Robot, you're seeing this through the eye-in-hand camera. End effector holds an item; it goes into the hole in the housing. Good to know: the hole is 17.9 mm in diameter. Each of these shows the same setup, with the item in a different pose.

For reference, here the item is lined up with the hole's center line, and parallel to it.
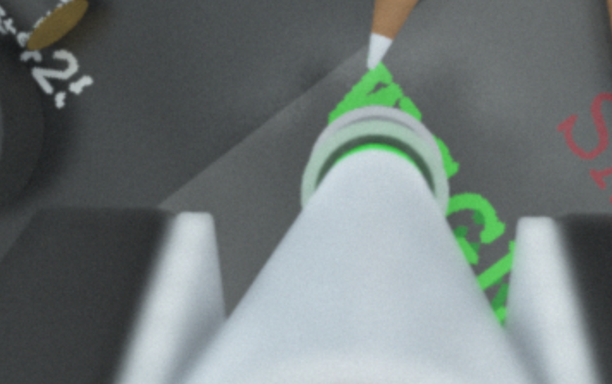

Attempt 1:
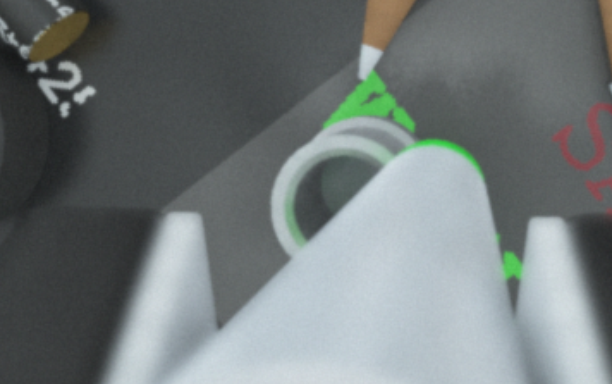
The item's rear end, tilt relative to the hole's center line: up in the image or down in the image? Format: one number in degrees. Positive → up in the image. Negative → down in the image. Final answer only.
0
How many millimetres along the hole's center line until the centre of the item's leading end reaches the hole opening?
Unclear when looking along the axis: probably 0 to 7 mm. A side view would settle it.

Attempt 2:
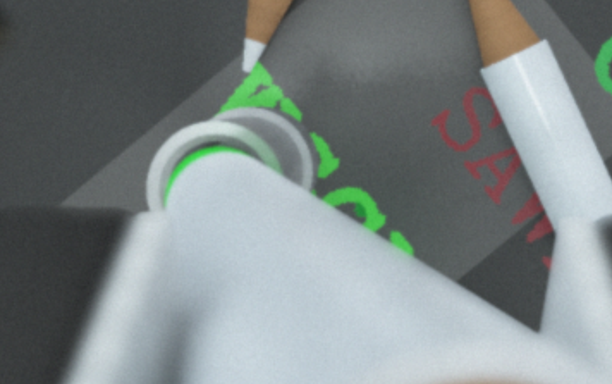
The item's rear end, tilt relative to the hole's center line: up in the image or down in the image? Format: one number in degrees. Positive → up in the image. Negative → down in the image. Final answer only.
0
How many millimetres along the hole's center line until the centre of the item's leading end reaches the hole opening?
Unclear when looking along the axis: probably 4 to 20 mm. A side view would settle it.

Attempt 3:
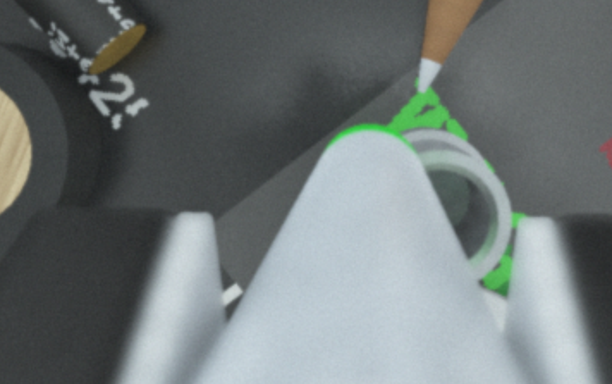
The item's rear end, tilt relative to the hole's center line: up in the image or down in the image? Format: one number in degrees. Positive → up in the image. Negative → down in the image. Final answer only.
-2
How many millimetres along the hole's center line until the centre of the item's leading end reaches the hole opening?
Unclear when looking along the axis: probably 0 to 12 mm. A side view would settle it.

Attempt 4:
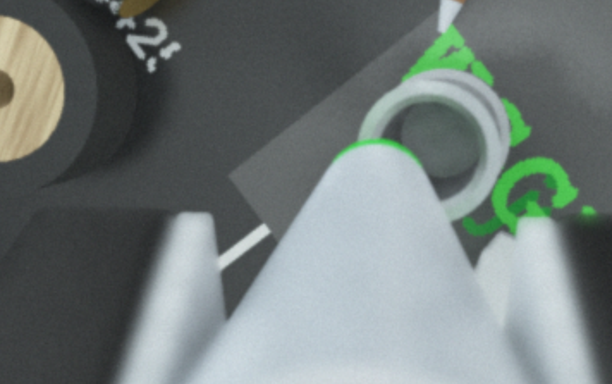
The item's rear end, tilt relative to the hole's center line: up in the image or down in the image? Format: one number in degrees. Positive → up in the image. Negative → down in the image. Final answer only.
+1
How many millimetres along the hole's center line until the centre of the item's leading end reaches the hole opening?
Unclear when looking along the axis: probably 0 to 11 mm. A side view would settle it.

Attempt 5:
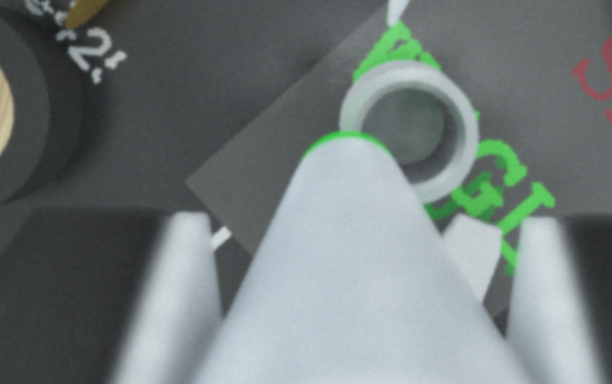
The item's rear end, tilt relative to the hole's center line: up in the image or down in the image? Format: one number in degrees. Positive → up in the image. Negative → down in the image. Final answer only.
0
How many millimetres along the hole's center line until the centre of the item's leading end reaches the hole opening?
Unclear when looking along the axis: probably 2 to 17 mm. A side view would settle it.

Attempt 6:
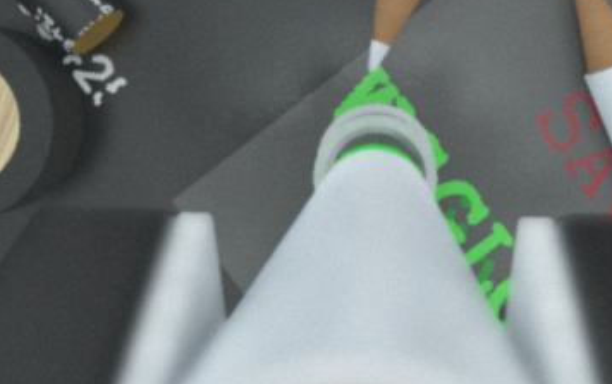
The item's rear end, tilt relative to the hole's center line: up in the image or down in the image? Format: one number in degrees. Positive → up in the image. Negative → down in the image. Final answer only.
0
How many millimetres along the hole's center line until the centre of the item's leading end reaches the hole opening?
Unclear when looking along the axis: probably 17 to 34 mm. A side view would settle it.

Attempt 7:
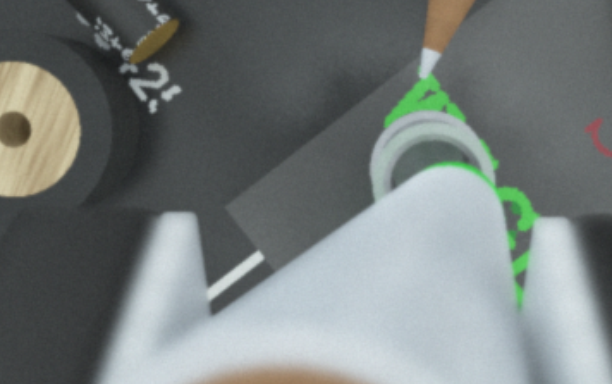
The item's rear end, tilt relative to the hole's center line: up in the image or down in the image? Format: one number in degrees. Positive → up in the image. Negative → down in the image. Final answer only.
+2
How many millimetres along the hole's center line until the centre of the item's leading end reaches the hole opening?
Unclear when looking along the axis: probably 19 to 36 mm. A side view would settle it.
